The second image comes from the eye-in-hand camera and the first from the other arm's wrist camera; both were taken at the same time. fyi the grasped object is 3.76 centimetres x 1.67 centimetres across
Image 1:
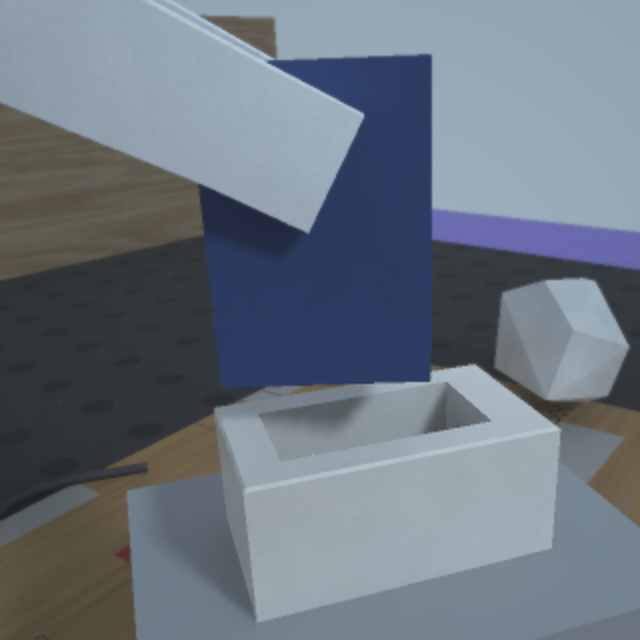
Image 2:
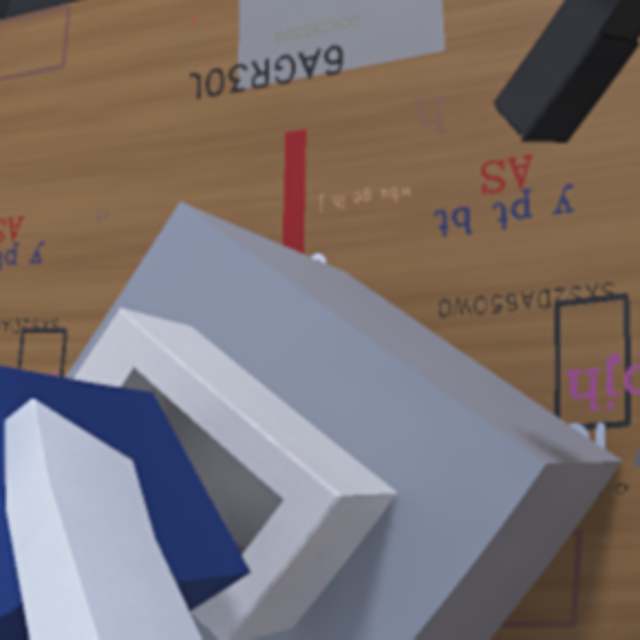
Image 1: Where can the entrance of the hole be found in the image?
(372, 417)
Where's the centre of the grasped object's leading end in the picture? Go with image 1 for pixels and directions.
(328, 367)
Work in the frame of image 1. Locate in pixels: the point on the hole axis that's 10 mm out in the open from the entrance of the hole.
(370, 370)
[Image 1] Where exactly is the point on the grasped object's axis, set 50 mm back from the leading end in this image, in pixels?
(312, 86)
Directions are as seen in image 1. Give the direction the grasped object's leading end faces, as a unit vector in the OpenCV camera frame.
[0.04, 0.93, 0.37]
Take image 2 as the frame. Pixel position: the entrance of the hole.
(173, 474)
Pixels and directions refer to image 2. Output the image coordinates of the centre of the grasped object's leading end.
(165, 505)
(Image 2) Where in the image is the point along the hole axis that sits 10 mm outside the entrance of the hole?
(143, 472)
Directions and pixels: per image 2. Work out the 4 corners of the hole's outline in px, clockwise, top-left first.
(133, 366), (284, 499), (216, 587), (76, 449)
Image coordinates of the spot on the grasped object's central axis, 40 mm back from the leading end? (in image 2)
(13, 501)
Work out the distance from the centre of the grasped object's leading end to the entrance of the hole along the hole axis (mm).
11.6 mm
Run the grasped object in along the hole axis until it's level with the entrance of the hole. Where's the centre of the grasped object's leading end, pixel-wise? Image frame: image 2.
(200, 505)
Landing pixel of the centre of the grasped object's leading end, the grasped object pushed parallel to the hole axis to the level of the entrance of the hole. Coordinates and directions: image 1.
(331, 422)
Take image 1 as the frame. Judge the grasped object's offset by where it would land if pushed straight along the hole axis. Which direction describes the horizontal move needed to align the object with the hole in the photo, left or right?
Right
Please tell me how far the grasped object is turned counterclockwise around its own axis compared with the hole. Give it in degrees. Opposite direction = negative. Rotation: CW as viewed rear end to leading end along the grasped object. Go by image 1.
-18
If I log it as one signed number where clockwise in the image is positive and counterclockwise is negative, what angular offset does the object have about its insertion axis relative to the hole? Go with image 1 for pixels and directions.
18°
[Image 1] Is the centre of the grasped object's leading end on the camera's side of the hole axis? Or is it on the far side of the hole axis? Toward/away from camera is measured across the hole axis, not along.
Camera's side
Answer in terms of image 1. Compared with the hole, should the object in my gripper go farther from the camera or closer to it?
It should go farther from the camera.
